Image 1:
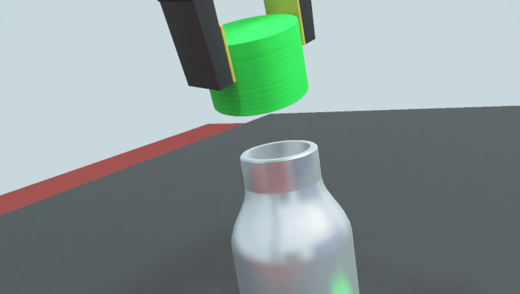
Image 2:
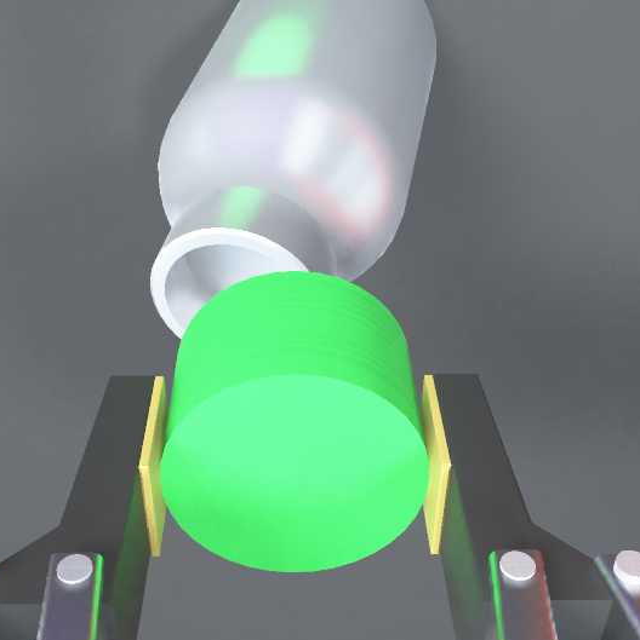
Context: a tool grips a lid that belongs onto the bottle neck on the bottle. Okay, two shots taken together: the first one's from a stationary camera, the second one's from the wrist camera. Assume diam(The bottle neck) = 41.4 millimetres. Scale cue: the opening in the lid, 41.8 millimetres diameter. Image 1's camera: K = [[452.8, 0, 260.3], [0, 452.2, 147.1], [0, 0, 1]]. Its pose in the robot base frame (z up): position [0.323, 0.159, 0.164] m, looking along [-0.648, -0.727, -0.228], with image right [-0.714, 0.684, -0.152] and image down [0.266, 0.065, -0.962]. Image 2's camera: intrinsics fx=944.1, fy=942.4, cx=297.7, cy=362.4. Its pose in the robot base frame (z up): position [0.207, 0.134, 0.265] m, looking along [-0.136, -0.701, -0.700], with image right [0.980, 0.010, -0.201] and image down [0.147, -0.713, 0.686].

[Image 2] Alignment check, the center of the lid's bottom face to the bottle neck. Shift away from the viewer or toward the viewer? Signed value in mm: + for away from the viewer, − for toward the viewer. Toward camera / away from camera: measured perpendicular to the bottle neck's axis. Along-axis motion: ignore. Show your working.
Image 2: leading end at [293, 370], bottle neck at [235, 303]
Image 1: leading end at [260, 95], bottle neck at [278, 149]
Let g be the gap along the axis, d the offset away from image 2's camera, and s the offset to the right in image 2
s ≈ 15.9 mm
In image 2 it looks 7.8 mm out along the axis: 0.69 g + 0.73 d - 0.04 s = 7.8
In image 1 it looks 26.0 mm out along the axis: 0.97 g + 0.21 d - 0.12 s = 26.0
Solving: g = 33.0 mm, d = -19.7 mm
Final answer: +19.7
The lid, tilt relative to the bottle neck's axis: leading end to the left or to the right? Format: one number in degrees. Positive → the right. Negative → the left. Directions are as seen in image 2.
-9
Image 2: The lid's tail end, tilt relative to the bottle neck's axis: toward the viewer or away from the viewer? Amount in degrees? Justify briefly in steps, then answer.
Leading end at [293, 370]
30 mm back along its center line: [294, 478]
If it were straight, that would be at [257, 492]
The difference has a component of 20.9 px toward the viewer
At about 3.63 px/mm, that's 20.9 / 3.63 = 5.8 mm
Its tail end leans asin(5.8 / 30) = 11° that way, so its leading end points away from the viewer
Final answer: 11 degrees toward
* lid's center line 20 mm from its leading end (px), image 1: [251, 53]
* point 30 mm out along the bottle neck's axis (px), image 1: [270, 93]
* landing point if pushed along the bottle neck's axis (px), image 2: [324, 264]
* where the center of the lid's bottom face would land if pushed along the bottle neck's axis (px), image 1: [271, 163]
